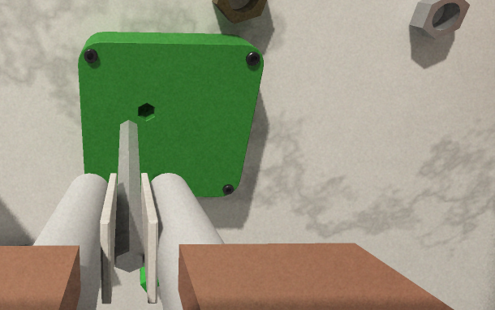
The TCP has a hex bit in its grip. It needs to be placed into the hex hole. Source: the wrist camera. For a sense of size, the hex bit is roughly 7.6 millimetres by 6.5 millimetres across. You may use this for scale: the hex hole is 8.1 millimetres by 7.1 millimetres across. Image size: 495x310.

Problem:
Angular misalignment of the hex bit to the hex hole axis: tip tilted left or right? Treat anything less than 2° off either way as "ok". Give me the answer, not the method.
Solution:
ok
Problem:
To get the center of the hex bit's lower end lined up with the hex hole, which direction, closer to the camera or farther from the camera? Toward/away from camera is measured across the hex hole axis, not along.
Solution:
Farther
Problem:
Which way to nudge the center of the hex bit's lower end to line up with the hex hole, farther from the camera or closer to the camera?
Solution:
Farther
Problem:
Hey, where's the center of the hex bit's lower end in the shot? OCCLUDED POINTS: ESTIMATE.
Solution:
[128, 128]
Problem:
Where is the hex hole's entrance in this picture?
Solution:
[146, 112]
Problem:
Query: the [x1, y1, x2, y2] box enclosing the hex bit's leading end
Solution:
[121, 121, 135, 135]
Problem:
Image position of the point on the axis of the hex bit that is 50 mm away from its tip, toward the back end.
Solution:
[129, 209]
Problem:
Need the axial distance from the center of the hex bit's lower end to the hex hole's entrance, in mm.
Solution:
19.1 mm
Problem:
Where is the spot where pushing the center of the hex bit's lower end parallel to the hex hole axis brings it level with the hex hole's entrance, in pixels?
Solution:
[128, 109]
